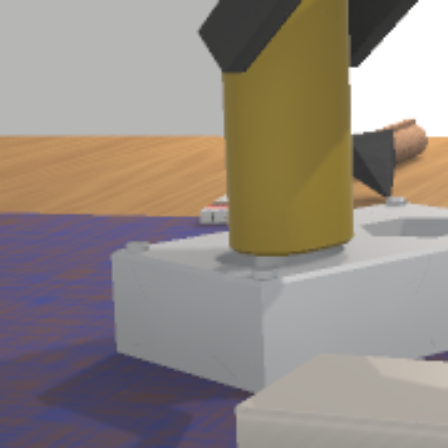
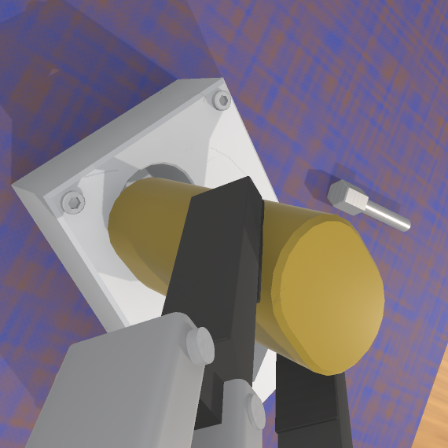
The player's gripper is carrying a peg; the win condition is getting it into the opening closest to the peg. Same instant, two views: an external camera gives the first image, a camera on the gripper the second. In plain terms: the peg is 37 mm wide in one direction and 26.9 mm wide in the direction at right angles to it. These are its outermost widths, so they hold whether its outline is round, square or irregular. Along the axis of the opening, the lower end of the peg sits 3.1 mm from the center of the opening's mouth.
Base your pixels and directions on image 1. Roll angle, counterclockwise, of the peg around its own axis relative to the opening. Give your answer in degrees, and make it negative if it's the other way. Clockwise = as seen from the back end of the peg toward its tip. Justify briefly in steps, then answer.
Across its tip, its midline runs from (259, 240) to (325, 249)
Matched to the opening, that would run from (263, 239) to (321, 250)
So it's rolled about 8° counterclockwise
So: +8
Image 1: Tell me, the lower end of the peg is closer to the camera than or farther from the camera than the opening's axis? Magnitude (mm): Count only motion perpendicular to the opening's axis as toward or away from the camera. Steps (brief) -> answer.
Image 1: tip at (291, 244), opening at (279, 253)
Image 2: tip at (157, 233), opening at (166, 221)
Let g be the gap along the axis, d the offset away from image 1's camera, and s the offset to the right in image 1
s ≈ 3.5 mm
In image 1 it looks 2.2 mm out along the axis: 0.98 g + 0.18 d = 2.2
In image 2 it looks -1.5 mm out along the axis: 0.53 g + 0.83 d + 0.18 s = -1.5
Solving: g = 3.1 mm, d = -4.5 mm
So: closer, 4.5 mm
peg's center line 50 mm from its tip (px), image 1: (285, 58)
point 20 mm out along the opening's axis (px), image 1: (276, 180)
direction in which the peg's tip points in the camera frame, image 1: [0.05, 0.97, 0.24]
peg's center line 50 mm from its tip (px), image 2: (262, 271)
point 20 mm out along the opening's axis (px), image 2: (202, 232)
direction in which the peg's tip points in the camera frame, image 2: [-0.62, -0.09, 0.78]
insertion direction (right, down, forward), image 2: [-0.62, -0.09, 0.78]
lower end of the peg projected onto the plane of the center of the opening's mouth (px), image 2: (152, 232)
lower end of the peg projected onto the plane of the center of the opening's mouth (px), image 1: (292, 255)
